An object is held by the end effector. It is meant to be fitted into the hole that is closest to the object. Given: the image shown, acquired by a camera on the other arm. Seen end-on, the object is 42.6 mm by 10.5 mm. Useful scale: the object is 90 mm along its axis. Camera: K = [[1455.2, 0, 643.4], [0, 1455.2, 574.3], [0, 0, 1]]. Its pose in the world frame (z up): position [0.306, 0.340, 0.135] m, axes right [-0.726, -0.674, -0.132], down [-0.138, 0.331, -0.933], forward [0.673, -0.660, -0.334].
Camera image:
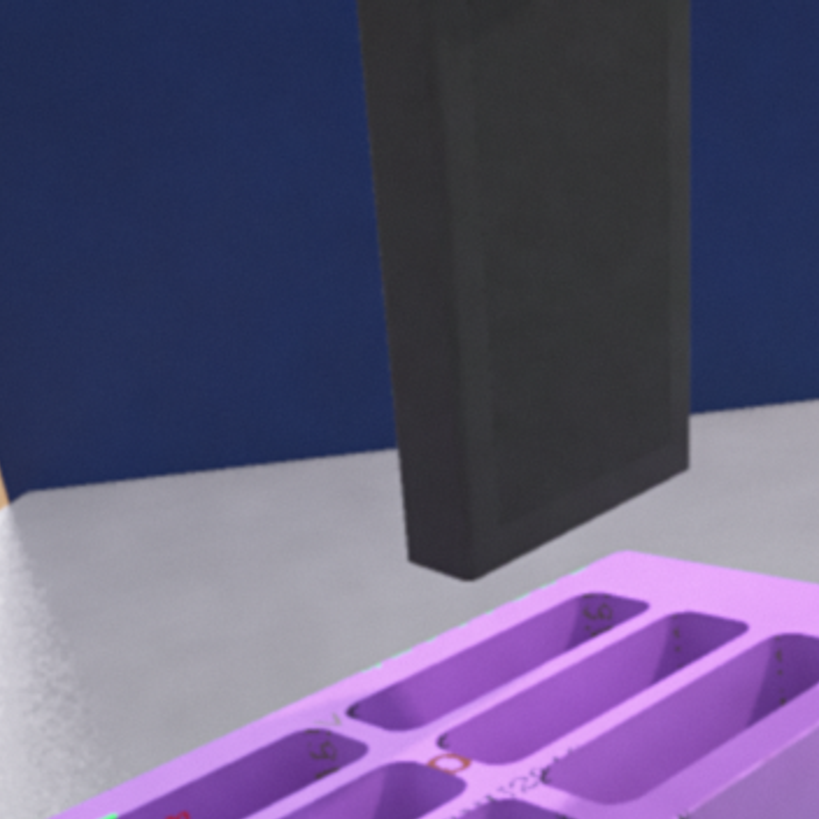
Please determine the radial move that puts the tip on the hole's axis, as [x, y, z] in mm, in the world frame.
[-1.2, -1.6, 0.0]
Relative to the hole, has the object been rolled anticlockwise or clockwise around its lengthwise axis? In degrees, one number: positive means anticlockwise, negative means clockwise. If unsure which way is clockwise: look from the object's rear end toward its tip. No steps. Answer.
+6
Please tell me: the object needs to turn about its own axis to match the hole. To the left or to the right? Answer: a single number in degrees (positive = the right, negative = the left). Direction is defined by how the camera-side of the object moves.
-6
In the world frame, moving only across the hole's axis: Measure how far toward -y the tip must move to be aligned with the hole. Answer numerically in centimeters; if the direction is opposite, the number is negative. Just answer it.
+0.2
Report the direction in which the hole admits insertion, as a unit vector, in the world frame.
[0.00, 0.00, -1.00]
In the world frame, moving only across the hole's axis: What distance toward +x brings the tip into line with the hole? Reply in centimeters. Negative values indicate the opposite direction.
-0.1
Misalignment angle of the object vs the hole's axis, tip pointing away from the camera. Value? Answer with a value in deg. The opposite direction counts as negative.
+7
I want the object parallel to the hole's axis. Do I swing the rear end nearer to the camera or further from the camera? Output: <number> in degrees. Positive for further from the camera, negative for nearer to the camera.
+7
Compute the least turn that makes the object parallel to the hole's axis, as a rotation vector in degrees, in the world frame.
[0, 9, 0]
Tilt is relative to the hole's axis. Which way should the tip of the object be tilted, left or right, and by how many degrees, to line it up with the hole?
Right, 6 degrees
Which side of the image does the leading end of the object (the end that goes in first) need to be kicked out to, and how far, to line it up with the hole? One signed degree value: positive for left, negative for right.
-6°
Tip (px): (558, 511)
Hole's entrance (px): (601, 680)
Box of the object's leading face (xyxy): [401, 451, 694, 585]
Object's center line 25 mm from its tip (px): (550, 310)
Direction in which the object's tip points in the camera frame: [0.01, 0.90, 0.43]
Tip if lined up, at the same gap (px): (574, 508)
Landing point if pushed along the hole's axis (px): (586, 683)
